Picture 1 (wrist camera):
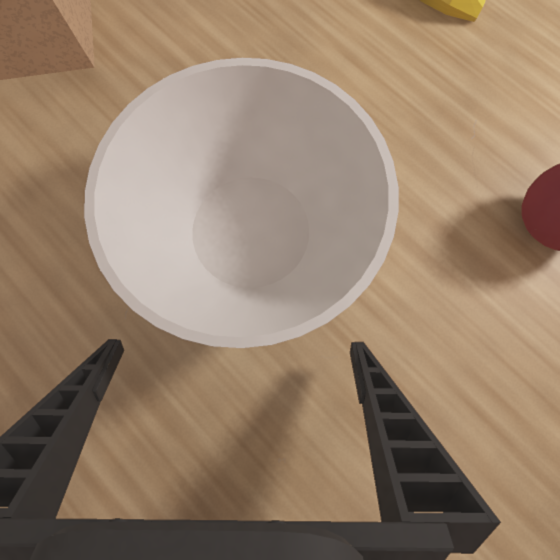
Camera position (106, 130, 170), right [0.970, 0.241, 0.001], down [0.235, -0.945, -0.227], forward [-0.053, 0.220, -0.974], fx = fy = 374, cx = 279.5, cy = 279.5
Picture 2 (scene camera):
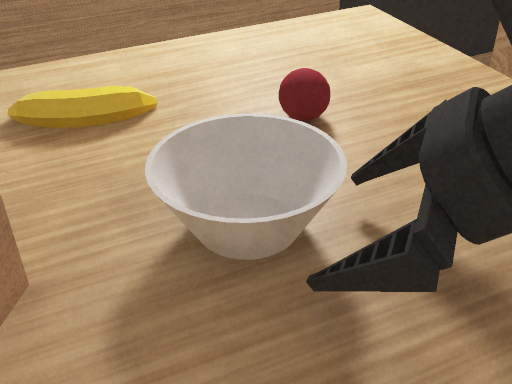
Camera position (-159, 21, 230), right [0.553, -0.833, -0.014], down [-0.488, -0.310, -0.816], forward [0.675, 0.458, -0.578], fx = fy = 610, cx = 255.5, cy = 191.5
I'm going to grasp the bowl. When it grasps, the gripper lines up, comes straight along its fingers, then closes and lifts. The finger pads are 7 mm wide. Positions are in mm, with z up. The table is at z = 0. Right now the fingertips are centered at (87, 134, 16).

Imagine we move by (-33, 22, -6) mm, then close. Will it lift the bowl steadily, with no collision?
No
